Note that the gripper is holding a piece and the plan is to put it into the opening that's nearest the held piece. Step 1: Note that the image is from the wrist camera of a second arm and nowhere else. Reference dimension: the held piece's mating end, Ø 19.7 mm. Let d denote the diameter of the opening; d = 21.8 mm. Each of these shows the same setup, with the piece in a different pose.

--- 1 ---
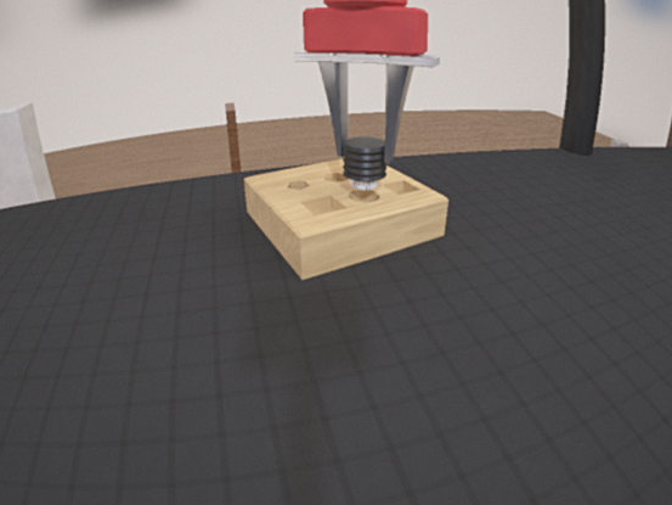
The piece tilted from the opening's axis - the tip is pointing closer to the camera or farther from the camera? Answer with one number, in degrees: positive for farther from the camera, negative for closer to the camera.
0
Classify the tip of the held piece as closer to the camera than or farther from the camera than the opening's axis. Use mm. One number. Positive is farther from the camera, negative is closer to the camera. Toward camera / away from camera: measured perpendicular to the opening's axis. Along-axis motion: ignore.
0.0
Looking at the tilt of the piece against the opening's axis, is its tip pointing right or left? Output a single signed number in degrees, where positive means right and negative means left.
0
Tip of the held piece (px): (364, 184)
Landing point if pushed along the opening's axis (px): (364, 195)
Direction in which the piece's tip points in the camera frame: [0.03, 0.88, 0.48]

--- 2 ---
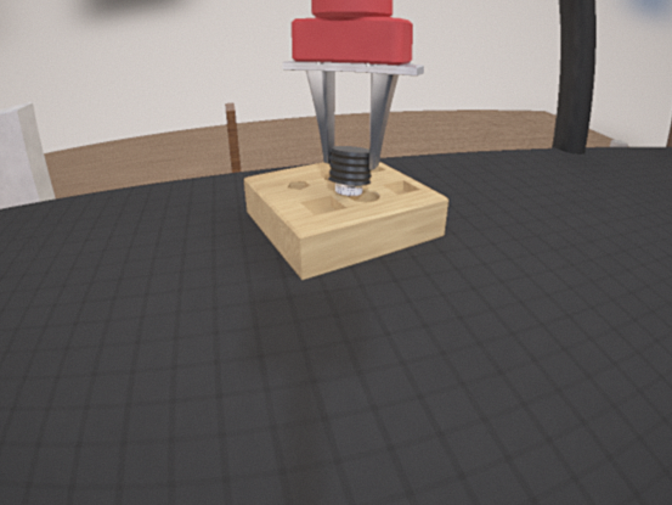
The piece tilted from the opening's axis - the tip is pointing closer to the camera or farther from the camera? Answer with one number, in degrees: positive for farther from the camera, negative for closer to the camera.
-9
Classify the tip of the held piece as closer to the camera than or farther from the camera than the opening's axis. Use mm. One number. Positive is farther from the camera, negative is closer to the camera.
1.5
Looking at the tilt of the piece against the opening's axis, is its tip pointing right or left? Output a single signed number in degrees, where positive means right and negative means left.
-4
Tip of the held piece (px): (348, 191)
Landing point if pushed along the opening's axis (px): (348, 194)
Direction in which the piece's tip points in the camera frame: [-0.06, 0.94, 0.35]

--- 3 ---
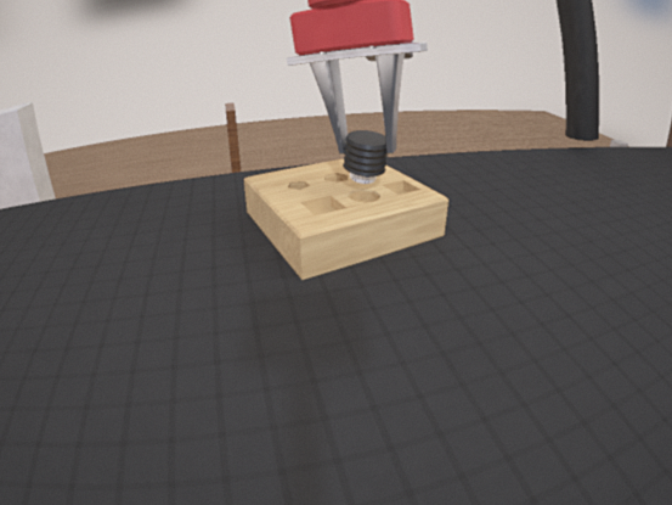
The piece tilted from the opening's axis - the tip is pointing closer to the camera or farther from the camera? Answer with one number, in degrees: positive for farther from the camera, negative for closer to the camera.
6
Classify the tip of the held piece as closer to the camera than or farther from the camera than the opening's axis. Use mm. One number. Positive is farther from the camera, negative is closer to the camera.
6.9
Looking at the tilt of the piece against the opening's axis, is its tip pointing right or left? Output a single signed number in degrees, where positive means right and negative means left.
-6
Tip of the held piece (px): (363, 177)
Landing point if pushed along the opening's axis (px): (362, 191)
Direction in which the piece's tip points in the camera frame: [-0.06, 0.82, 0.57]

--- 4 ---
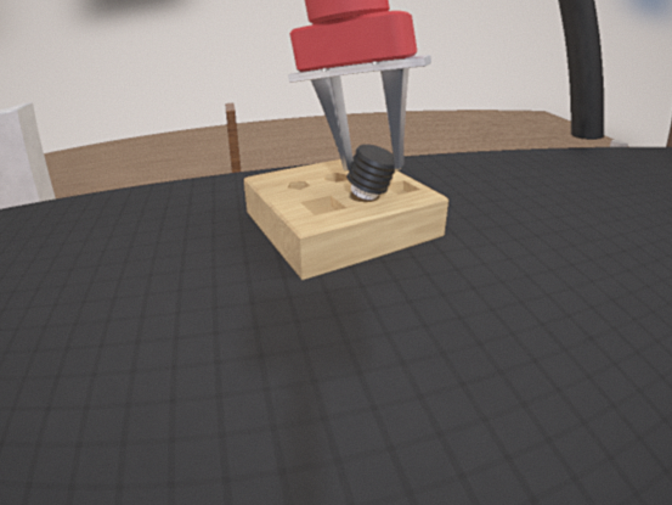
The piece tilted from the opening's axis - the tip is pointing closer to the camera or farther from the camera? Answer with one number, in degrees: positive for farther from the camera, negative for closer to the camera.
6
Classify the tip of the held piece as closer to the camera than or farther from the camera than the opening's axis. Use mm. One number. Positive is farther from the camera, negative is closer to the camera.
-0.8
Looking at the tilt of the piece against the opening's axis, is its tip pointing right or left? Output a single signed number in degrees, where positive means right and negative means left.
-17
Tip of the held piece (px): (363, 192)
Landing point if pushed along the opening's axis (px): (363, 195)
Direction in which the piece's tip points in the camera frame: [-0.25, 0.78, 0.58]

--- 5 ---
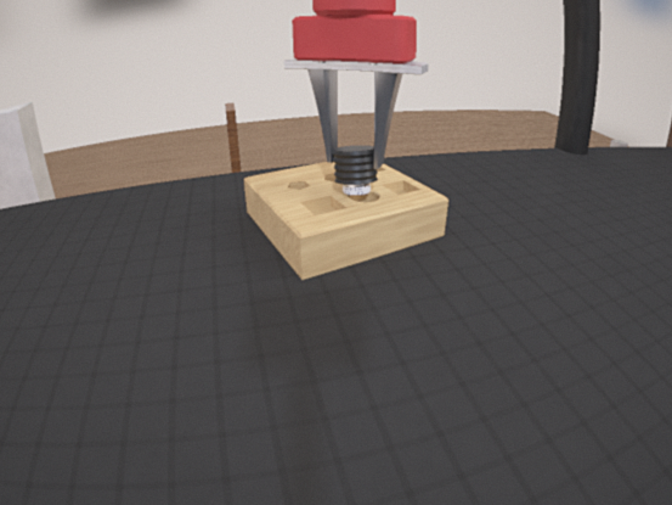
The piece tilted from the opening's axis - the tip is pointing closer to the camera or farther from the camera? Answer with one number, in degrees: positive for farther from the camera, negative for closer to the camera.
-9
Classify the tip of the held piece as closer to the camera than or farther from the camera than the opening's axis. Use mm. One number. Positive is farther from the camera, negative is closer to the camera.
-1.9
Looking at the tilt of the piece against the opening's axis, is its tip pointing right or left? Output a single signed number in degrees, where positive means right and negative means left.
4
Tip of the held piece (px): (356, 191)
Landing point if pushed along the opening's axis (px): (356, 196)
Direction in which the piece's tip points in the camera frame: [0.07, 0.94, 0.33]

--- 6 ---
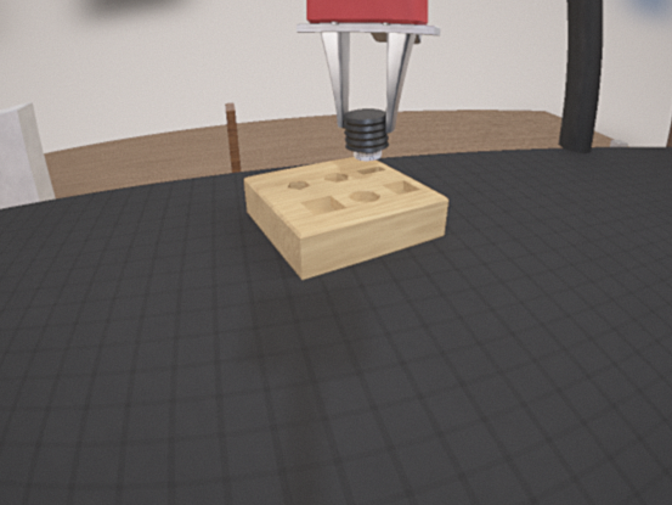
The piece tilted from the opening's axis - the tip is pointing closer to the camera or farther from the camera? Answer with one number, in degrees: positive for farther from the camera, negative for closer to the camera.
3
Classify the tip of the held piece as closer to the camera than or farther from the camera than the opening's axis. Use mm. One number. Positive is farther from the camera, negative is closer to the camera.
7.1
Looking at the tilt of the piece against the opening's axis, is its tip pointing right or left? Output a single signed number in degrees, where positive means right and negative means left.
4
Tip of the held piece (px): (367, 156)
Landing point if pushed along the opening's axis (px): (366, 191)
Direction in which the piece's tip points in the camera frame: [0.11, 0.85, 0.52]

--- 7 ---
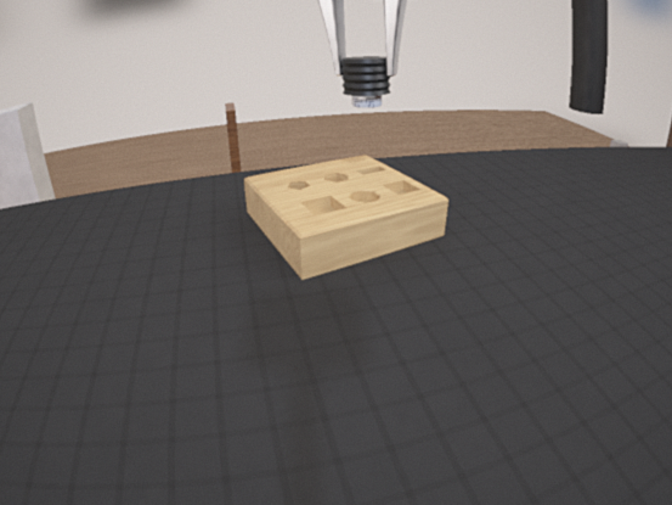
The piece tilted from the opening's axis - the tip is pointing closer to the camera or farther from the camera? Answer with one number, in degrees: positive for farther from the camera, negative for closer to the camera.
-1
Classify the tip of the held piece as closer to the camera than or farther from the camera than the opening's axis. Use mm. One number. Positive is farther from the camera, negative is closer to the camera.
-6.5
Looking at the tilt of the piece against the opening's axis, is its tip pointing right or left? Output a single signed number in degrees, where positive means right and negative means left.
2
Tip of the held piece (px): (367, 105)
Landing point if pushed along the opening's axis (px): (365, 199)
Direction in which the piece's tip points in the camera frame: [0.07, 0.88, 0.47]

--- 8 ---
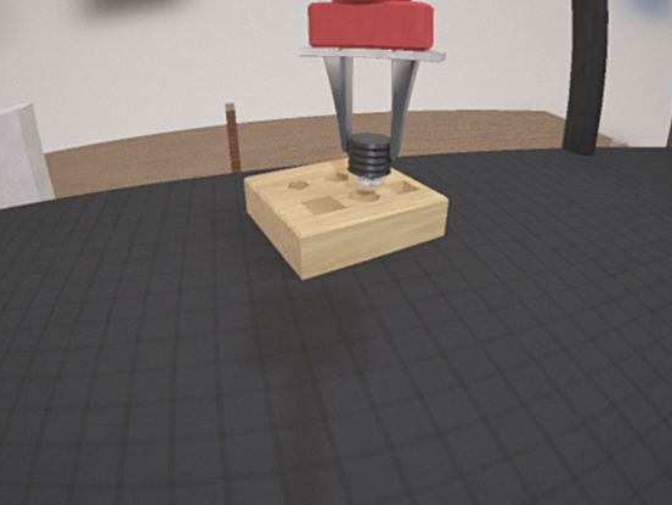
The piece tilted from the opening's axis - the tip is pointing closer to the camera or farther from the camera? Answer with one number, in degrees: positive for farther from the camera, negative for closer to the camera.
0
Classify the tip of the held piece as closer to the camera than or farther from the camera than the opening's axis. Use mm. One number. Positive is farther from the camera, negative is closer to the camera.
-1.2
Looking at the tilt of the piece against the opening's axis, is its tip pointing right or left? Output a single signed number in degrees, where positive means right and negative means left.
-2
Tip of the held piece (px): (368, 180)
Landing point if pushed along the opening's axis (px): (368, 196)
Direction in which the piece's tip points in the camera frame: [-0.01, 0.87, 0.49]
